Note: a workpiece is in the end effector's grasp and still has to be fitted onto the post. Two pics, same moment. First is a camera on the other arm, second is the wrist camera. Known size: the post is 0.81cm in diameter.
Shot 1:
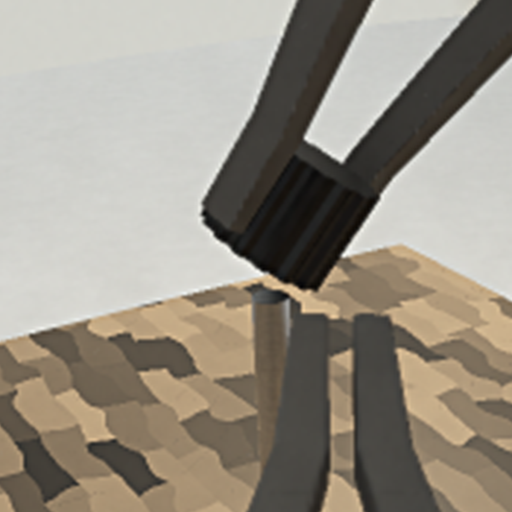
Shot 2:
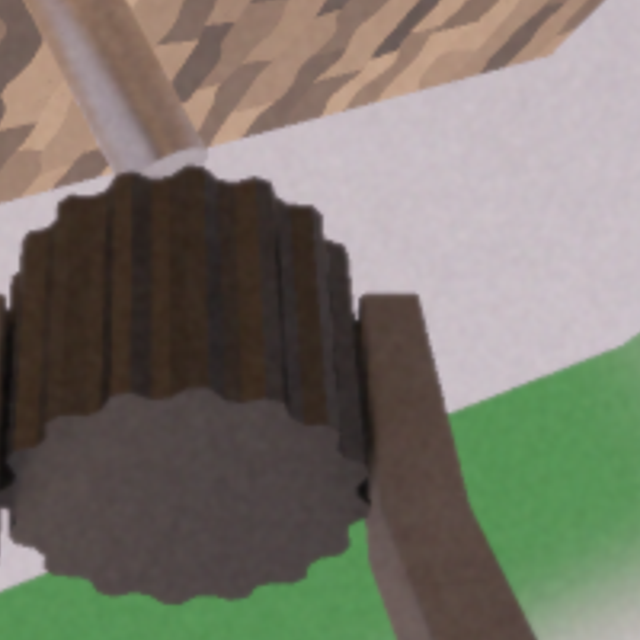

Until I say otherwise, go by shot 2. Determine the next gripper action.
Swing the workpiece's rear end 19° right and 30° farther from the camera, pivoting on its leading end. Shift the workpiece 3 mm right and 4 mm closer to the camera. Then slide it straight on.
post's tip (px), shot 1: (270,296)
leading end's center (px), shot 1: (260,250)
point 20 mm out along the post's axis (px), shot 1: (266,206)
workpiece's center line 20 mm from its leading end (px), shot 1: (312,172)
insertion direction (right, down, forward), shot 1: [0.02, 0.89, 0.46]
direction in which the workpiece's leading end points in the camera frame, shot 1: [-0.55, 0.78, 0.30]
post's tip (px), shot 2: (166,174)
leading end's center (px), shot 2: (181,288)
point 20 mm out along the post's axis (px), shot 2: (271,374)
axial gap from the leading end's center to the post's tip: 9 mm
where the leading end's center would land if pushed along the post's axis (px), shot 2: (138,205)
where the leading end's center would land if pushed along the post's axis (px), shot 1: (262,288)

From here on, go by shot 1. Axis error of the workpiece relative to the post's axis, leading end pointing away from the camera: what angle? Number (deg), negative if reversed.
-4

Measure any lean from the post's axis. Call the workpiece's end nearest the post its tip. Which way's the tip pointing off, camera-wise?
Toward the camera.
